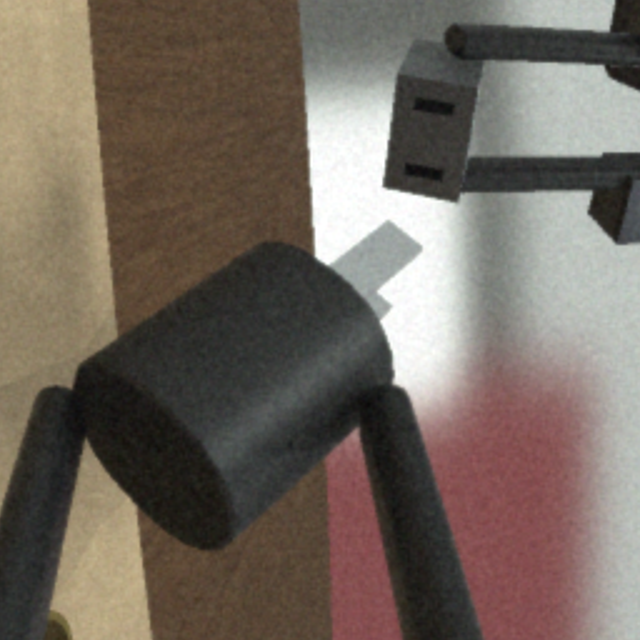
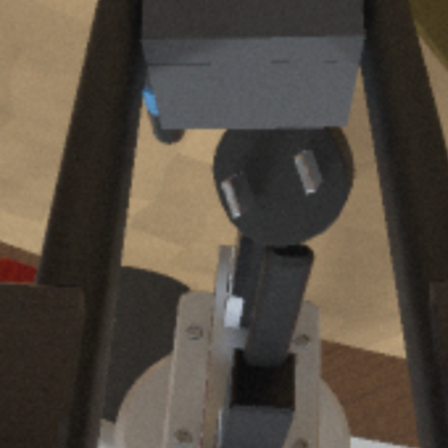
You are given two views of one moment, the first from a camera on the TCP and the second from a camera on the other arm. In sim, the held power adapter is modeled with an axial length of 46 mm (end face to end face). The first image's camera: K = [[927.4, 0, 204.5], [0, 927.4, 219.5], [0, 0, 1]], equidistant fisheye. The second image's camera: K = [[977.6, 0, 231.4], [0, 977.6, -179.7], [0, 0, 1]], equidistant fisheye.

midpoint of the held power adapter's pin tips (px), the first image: (391, 265)
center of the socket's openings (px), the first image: (428, 139)
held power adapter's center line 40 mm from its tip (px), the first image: (186, 429)
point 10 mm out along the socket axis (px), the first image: (421, 161)
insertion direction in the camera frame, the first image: [0.33, -0.44, 0.84]
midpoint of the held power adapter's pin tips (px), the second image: (267, 186)
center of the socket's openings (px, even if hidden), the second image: (253, 75)
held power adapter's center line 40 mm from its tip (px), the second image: (292, 166)
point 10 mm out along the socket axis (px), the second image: (254, 107)
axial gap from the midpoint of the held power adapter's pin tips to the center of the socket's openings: 42.7 mm
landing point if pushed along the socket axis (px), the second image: (269, 77)
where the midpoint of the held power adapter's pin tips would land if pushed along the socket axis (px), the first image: (429, 150)
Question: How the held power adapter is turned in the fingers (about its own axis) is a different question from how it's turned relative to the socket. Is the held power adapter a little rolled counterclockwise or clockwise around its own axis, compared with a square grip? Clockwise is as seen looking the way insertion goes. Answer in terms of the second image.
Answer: clockwise
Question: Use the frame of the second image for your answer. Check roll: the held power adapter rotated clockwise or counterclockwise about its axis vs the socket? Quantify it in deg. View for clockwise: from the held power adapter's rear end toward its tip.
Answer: clockwise, 17°
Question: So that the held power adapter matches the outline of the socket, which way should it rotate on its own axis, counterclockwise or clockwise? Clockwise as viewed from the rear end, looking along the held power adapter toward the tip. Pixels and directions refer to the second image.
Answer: counterclockwise
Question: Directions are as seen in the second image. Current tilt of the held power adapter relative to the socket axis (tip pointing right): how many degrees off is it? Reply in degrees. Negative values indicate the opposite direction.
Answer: -8
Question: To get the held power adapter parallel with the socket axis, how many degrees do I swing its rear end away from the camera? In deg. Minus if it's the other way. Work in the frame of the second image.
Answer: -25
